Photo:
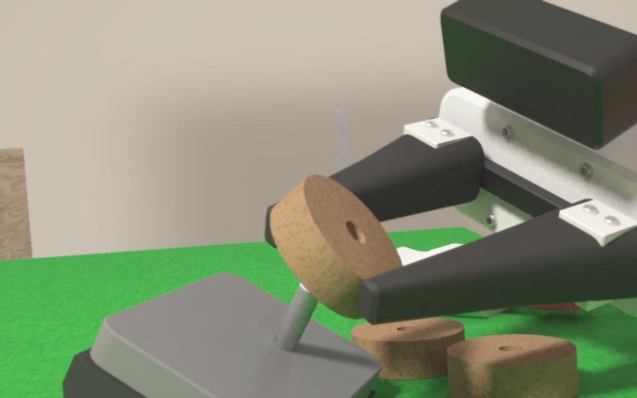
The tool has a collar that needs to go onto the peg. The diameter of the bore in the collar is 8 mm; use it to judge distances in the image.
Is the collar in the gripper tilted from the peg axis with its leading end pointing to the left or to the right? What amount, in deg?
22 degrees left
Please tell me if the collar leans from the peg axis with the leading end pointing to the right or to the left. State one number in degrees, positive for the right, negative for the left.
-22
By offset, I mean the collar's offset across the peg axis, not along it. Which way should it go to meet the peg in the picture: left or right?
Right
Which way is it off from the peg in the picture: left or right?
Left
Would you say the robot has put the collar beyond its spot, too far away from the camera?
No
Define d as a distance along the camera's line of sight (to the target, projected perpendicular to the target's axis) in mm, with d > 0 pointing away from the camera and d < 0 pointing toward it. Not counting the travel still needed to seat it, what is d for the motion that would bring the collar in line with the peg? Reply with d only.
10.4
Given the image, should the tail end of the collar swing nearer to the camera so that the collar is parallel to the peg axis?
No
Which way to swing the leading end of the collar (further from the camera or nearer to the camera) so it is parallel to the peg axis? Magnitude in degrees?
9 degrees nearer
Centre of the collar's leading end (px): (321, 260)
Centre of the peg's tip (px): (311, 289)
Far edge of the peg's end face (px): (312, 285)
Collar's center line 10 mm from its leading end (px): (346, 239)
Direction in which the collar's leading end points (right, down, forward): [-0.70, 0.61, 0.37]
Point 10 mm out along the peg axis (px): (325, 260)
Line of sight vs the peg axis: 72 degrees
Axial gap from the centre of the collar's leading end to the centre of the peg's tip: 12.6 mm
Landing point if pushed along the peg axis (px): (303, 297)
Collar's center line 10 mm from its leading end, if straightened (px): (335, 230)
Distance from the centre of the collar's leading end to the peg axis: 10.5 mm
